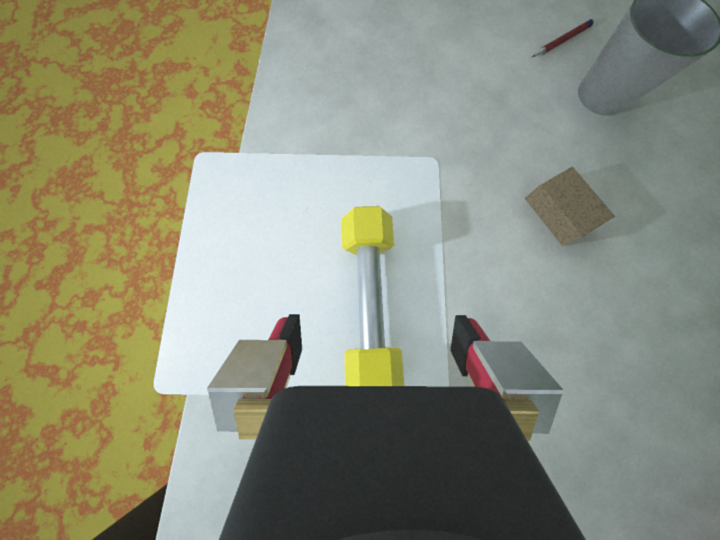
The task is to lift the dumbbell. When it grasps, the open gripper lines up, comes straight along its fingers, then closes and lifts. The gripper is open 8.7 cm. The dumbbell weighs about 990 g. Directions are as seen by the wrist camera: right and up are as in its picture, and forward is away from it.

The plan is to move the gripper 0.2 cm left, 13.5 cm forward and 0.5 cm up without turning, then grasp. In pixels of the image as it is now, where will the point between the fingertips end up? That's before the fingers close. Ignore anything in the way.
(367, 300)

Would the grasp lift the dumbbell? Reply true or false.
true

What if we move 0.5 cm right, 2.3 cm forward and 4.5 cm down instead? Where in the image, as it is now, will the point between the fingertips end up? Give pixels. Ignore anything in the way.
(383, 393)

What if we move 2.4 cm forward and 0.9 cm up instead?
(374, 311)

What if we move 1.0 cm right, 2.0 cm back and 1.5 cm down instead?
(399, 371)

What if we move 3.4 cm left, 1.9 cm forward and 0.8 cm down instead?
(322, 338)
